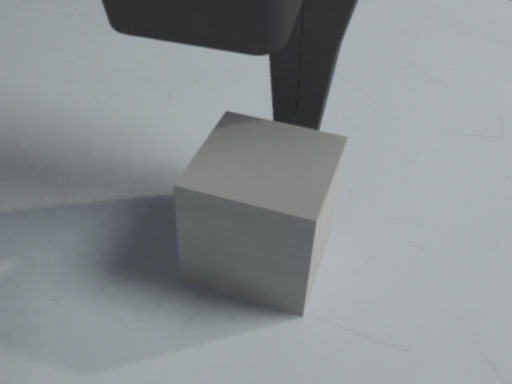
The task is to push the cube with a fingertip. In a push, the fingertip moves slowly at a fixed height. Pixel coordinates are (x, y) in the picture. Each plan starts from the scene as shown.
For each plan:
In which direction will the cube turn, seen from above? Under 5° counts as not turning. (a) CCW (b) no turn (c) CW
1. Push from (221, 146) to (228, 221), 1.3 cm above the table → a
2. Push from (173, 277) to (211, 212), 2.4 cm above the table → c
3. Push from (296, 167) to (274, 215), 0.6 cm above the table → b
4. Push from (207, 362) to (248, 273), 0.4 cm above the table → b
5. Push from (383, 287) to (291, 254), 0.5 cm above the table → b
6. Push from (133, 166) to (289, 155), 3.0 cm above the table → c
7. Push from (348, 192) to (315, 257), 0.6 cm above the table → c
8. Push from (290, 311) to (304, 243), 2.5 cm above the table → a
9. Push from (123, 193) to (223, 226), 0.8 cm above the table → b
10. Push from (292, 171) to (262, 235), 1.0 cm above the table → b
